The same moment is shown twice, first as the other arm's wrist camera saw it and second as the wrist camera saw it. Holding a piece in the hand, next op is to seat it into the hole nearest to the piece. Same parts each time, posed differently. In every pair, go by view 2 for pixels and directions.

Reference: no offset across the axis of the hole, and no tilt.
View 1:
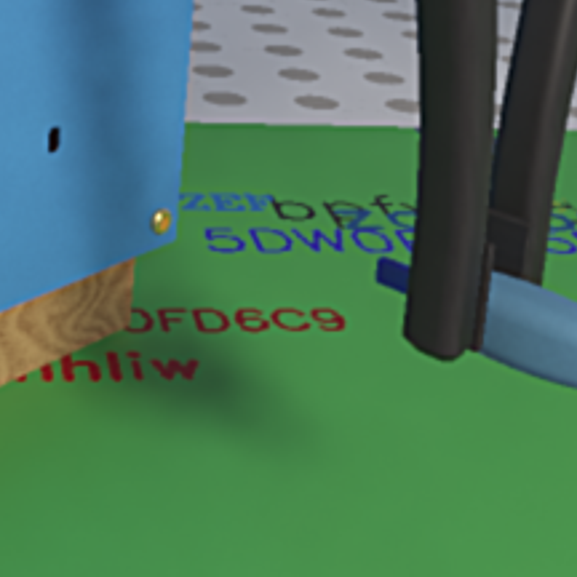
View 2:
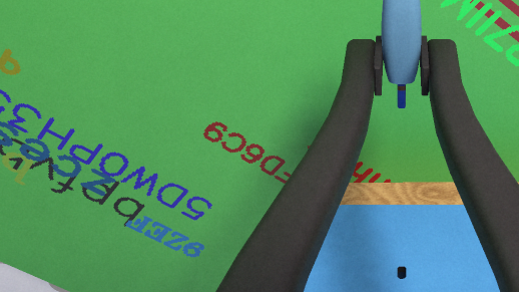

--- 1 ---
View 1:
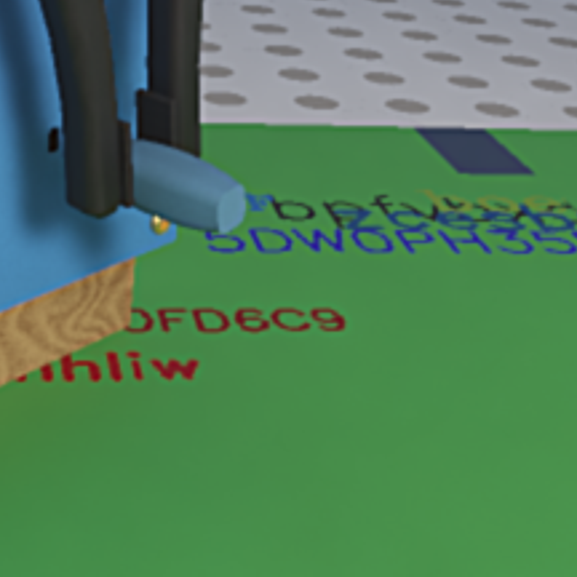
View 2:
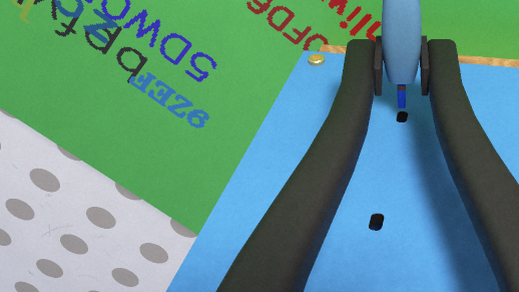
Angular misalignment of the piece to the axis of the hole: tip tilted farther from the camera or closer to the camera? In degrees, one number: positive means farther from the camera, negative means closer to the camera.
0

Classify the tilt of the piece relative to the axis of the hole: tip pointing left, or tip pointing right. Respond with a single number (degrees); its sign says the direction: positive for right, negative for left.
0

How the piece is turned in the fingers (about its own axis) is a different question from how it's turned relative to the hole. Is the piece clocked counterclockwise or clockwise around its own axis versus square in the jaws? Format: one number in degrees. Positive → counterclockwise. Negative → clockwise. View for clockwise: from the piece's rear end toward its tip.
0

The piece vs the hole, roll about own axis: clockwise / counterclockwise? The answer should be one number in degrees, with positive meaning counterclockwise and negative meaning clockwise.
+9

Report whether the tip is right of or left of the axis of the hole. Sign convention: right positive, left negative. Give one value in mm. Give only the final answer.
-0.2
